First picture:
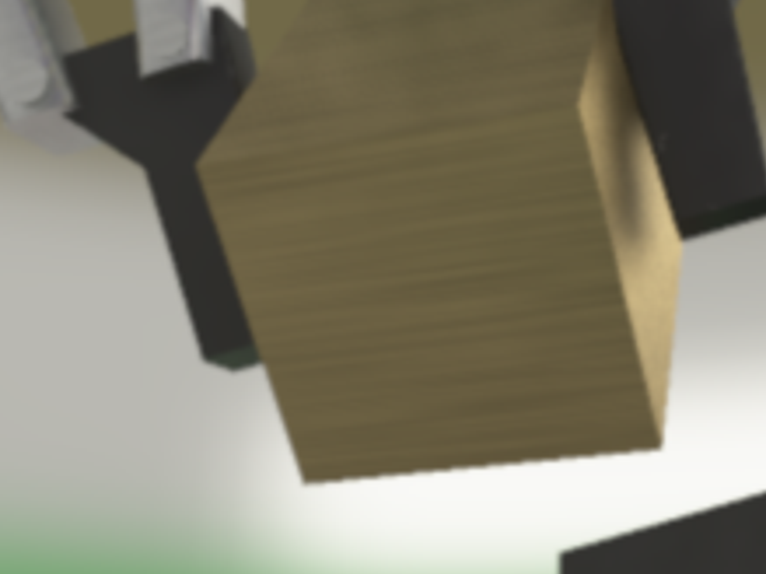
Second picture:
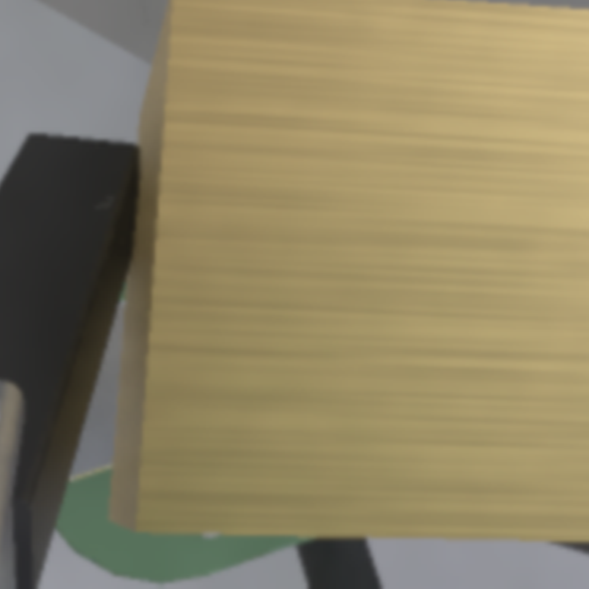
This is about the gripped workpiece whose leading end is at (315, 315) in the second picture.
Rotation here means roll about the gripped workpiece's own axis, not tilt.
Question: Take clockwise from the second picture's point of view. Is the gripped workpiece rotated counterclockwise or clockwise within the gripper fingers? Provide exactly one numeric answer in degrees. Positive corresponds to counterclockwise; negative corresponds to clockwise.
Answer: 5
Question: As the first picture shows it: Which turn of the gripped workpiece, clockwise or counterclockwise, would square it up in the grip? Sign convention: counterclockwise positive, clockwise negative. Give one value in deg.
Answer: 5
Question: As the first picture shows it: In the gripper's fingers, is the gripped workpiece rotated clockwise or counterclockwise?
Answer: Clockwise
